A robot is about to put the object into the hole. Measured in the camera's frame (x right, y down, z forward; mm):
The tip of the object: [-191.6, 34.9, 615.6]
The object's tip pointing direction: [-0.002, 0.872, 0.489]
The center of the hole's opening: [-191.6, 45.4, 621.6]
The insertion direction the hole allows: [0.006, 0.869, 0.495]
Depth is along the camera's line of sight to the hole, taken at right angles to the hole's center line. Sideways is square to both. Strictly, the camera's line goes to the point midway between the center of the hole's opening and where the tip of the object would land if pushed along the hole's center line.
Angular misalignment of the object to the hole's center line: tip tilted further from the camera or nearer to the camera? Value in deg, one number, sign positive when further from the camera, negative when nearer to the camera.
0
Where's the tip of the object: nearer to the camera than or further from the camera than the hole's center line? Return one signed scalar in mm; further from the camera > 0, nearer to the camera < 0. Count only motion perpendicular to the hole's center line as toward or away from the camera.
0
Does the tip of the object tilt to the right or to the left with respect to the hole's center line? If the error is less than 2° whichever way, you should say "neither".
neither
